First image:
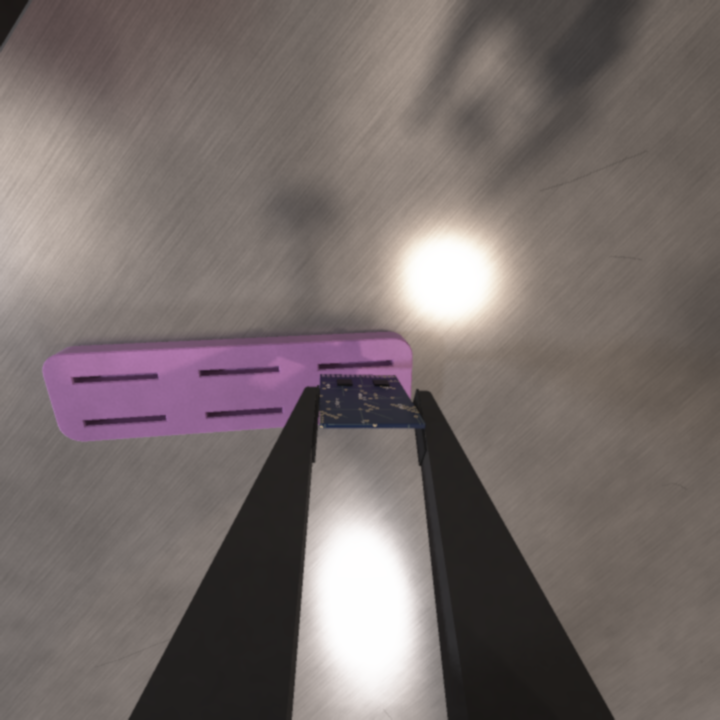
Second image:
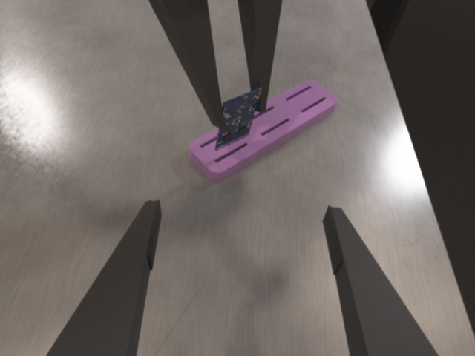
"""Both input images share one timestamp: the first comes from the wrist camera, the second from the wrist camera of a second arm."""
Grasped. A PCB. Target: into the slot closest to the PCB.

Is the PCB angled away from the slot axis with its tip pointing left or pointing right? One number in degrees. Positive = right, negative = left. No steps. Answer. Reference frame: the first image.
0
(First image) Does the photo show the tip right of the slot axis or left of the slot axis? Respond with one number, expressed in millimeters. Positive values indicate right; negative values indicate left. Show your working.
Tip at [357, 376], slot at [356, 365]
Gap along the axis ≈ 10.2 mm
Pushed straight in, it lands at [355, 367]
Its miss has a component of 1.7 px left
Scale that way ≈ 2.29 px/mm
Offset = 1.7 / 2.29 = 0.7 mm
Answer: -0.7
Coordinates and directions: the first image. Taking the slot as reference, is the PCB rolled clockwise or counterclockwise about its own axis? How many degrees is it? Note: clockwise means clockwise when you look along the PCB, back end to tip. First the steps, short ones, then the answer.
Across its tip, its midline runs from [319, 375] to [395, 376]
Matched to the slot, that would run from [319, 378] to [395, 374]
So it's rolled about 4° clockwise
Answer: 4° clockwise
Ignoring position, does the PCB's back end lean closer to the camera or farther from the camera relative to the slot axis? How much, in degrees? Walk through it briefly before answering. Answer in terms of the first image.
If it were straight, the PCB would be seen about 23° from end-on
It's seen about 18° from end-on
Its back end leans 23 - 18 = 5° closer to the camera, so its tip points farther from the camera
Answer: 5° closer
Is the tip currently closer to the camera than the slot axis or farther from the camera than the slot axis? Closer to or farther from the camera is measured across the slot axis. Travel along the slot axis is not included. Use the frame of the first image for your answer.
Farther
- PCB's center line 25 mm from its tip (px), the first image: [364, 396]
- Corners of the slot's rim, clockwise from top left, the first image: [318, 364], [392, 360], [392, 365], [318, 370]
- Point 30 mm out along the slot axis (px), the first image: [365, 393]
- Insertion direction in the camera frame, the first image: [-0.13, -0.34, 0.93]
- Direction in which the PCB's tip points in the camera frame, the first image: [-0.09, -0.25, 0.96]
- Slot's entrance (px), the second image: [231, 152]
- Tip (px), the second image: [231, 142]
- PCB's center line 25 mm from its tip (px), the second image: [237, 120]
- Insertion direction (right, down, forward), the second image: [-0.08, 0.60, 0.80]
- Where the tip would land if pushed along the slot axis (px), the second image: [231, 151]
